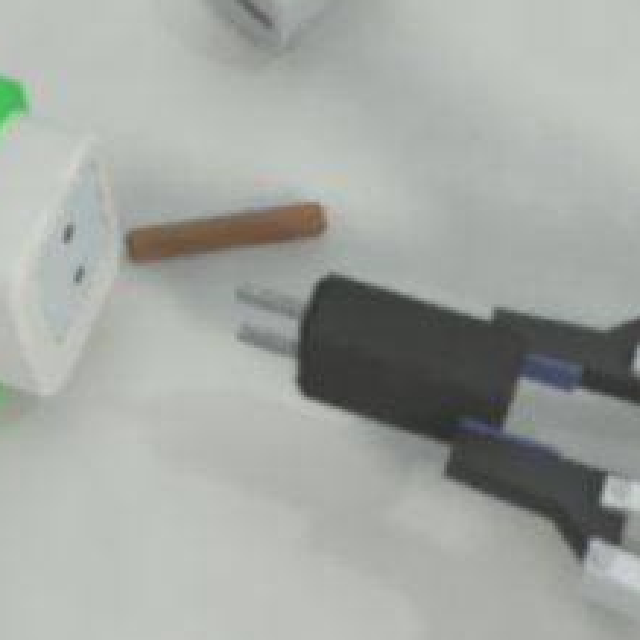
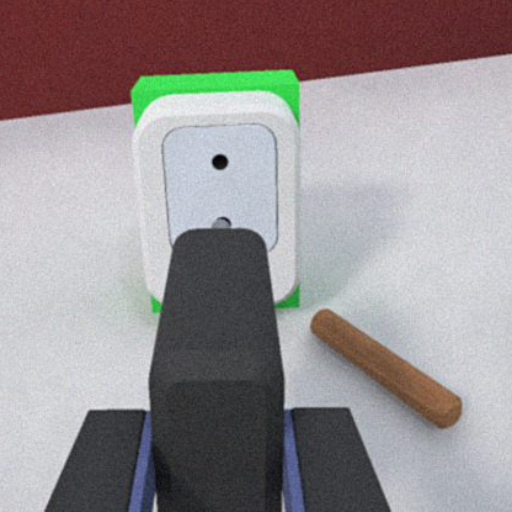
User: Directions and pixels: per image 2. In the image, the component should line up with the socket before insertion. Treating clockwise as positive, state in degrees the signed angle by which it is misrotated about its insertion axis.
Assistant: +1.7°

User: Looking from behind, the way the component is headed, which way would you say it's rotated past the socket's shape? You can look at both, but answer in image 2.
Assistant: Clockwise.

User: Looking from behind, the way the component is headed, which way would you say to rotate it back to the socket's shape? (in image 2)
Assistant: Counterclockwise.

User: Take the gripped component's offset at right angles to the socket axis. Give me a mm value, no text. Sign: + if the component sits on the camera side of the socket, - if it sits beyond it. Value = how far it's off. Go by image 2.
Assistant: -2.9
